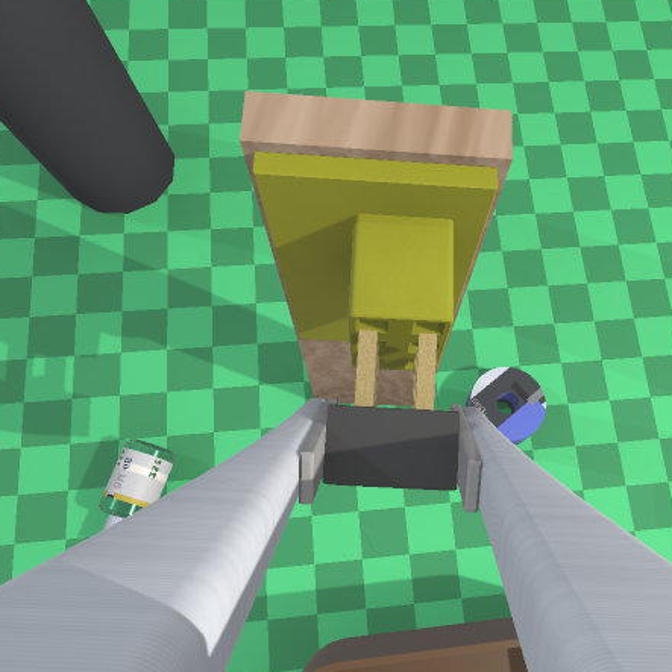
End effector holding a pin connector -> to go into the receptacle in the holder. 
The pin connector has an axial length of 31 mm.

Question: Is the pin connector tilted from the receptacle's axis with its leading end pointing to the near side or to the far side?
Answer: near side
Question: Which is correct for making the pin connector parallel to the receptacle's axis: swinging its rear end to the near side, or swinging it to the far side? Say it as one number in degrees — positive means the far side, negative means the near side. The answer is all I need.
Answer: -7
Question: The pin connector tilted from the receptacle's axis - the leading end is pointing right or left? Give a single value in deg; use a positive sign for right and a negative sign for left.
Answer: 1
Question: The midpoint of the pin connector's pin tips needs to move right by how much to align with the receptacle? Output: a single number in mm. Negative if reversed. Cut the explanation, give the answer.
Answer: 0.0
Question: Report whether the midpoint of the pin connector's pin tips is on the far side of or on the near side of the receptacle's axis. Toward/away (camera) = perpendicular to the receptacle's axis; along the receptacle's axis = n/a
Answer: near side
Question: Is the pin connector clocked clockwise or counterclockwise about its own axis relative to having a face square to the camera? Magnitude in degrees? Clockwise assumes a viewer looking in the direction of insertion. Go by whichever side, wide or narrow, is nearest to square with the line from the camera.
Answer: 0 degrees
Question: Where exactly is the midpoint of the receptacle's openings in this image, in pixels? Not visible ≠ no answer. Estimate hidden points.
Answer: [397, 347]
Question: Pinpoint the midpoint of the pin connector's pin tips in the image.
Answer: [397, 347]
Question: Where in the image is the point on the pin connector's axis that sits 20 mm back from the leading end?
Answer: [392, 437]
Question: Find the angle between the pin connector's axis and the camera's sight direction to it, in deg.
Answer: 77
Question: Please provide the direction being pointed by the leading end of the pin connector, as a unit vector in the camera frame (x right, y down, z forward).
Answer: [0.05, -0.99, 0.15]
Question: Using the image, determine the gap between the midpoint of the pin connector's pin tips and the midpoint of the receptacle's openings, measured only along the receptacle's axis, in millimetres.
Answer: 2.1
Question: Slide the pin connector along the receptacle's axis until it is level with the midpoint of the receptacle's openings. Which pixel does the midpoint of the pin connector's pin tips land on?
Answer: [397, 338]
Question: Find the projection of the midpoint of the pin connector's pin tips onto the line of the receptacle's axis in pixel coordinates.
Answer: [397, 355]
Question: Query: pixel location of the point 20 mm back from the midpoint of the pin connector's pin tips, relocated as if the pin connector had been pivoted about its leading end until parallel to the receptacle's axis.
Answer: [394, 435]
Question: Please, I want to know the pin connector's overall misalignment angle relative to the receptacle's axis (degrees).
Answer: 8
